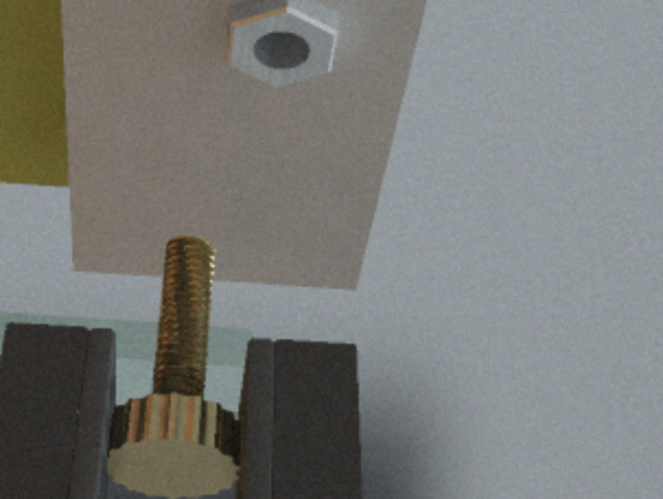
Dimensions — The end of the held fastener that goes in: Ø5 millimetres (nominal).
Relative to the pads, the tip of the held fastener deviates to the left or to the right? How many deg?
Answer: 1° right
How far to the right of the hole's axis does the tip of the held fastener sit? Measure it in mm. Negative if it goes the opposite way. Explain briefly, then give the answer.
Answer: Tip at [190, 247], hole at [281, 50]
Gap along the axis ≈ 21.8 mm
Pushed straight in, it lands at [202, 78]
Its miss has a component of 77.4 px to the left
Scale that way ≈ 9.14 px/mm
Offset = 77.4 / 9.14 = 8.5 mm
So: -8.5
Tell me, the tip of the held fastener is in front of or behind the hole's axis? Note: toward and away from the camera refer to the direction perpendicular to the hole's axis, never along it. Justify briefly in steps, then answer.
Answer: Tip at [190, 247], hole at [281, 50]
Gap along the axis ≈ 21.8 mm
Pushed straight in, it lands at [202, 78]
Its miss has a component of 31.2 px away from the viewer
Scale that way ≈ 5.97 px/mm
Offset = 31.2 / 5.97 = 5.2 mm
So: Behind
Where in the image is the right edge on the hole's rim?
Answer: [310, 52]
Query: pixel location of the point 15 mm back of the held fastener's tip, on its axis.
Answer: [178, 389]
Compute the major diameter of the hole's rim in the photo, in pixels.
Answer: 57
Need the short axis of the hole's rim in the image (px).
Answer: 38
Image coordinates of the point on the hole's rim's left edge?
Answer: [252, 49]
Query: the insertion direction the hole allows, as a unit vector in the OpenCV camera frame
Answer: [0.03, -0.70, 0.71]
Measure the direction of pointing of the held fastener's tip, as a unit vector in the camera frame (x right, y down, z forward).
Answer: [0.04, -0.70, 0.71]
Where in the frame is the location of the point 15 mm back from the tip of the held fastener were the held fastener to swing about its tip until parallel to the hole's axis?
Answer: [179, 390]
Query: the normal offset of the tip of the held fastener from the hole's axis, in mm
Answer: 9.9
